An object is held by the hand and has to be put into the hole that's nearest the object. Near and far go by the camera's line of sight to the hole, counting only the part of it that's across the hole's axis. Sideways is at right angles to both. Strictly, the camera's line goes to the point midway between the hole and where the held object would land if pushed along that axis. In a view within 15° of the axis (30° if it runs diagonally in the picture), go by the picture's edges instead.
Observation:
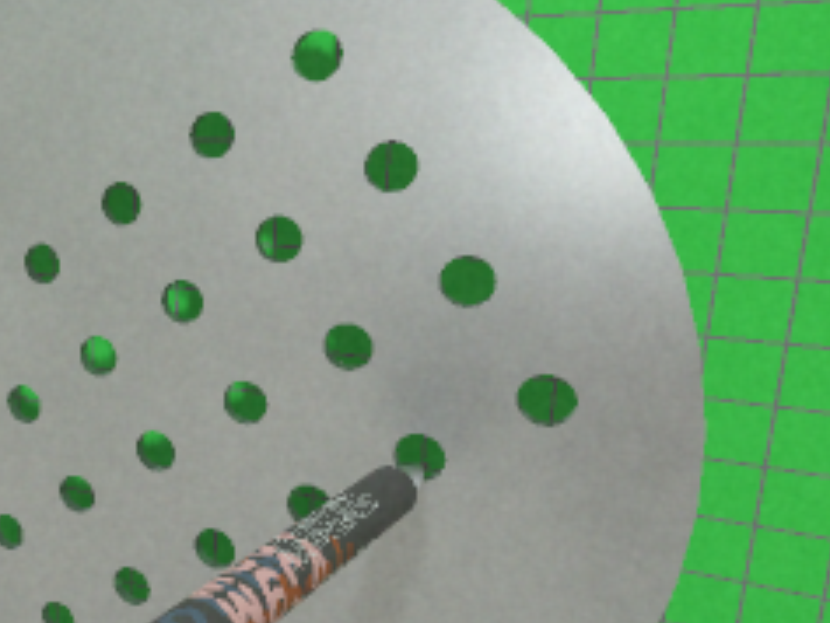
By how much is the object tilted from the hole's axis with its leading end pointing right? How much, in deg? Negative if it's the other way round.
9
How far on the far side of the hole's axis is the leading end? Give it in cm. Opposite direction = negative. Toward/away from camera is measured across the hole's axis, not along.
0.05
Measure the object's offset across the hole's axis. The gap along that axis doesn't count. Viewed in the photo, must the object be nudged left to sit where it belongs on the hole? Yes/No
Yes
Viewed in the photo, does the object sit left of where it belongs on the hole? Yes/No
No
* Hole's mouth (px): (419, 457)
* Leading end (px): (425, 464)
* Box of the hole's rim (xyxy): [393, 433, 445, 481]
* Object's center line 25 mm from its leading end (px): (374, 503)
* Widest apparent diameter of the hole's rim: 54 px
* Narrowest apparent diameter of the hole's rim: 46 px
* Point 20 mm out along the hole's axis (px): (396, 496)
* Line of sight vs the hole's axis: 21°
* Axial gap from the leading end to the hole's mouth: 0.02 cm
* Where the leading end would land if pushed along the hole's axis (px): (426, 464)
